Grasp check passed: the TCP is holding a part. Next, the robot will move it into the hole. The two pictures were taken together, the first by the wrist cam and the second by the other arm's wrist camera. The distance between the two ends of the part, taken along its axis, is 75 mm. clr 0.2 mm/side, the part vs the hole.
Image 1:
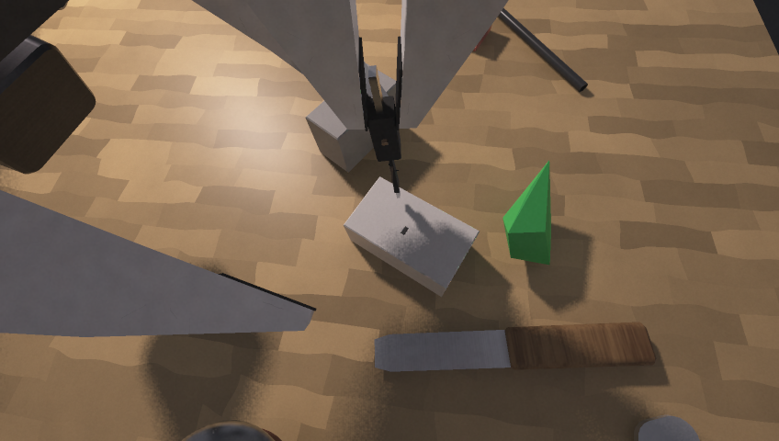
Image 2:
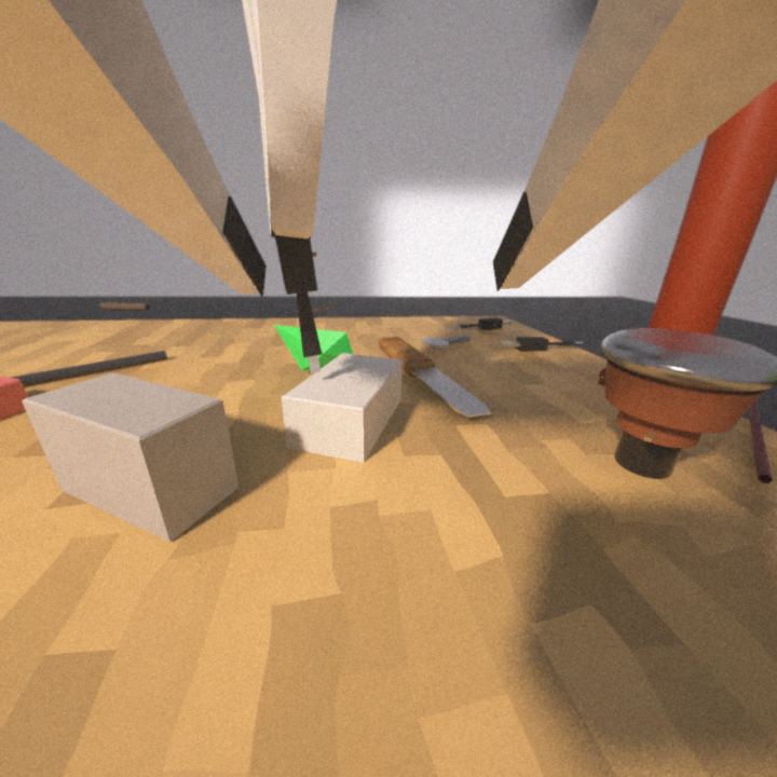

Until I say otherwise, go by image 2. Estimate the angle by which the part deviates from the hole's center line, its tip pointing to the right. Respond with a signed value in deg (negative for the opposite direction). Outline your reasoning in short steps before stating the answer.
Tip at (315, 371)
50 mm back along its center line: (294, 250)
If it were straight, that would be at (307, 249)
The difference has a component of 12.4 px to the left
At about 2.73 px/mm, that's 12.4 / 2.73 = 4.5 mm
Its tail end leans asin(4.5 / 50) = 5° that way, so its tip points to the right
Answer: 5

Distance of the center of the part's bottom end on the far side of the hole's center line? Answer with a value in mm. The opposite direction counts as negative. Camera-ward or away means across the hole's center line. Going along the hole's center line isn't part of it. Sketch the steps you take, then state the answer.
Image 2: tip at (315, 371), hole at (355, 377)
Image 1: tip at (398, 195), hole at (404, 230)
Let g be the gap along the axis, d the offset away from image 2's camera, and s the offset to the right in image 2
s ≈ -17.7 mm
In image 2 it looks 2.6 mm out along the axis: 0.93 g + 0.37 d + 0.02 s = 2.6
In image 1 it looks -2.7 mm across the axis (right is positive): 0.99 d - 0.16 s = -2.7
Solving: g = 5.4 mm, d = -5.6 mm
Answer: -5.6

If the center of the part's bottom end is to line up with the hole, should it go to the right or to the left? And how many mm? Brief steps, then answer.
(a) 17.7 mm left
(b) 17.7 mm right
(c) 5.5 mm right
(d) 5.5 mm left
Tip at (315, 371), hole at (355, 377)
Gap along the axis ≈ 5.4 mm
Pushed straight in, it lands at (316, 383)
Its miss has a component of 38.9 px to the left
Scale that way ≈ 2.2 px/mm
Offset = 38.9 / 2.2 = 17.7 mm
Answer: b

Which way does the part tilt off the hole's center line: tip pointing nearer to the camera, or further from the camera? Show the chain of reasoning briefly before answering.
If it were straight, the part would be seen about 70° from end-on
It's seen about 64° from end-on
Its tail end leans 70 - 64 = 6° nearer to the camera, so its tip points further from the camera
Answer: further
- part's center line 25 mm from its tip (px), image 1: (392, 165)
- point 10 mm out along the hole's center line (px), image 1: (404, 223)
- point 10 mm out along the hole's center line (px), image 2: (354, 356)
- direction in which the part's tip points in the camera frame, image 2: [0.05, 0.87, 0.50]
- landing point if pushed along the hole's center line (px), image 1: (398, 199)

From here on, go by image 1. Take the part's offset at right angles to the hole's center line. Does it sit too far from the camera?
Yes.

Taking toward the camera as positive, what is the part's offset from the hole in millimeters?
-18.4 mm

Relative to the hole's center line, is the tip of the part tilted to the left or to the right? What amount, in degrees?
right, 5°

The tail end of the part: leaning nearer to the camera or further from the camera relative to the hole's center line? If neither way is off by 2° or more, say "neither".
further
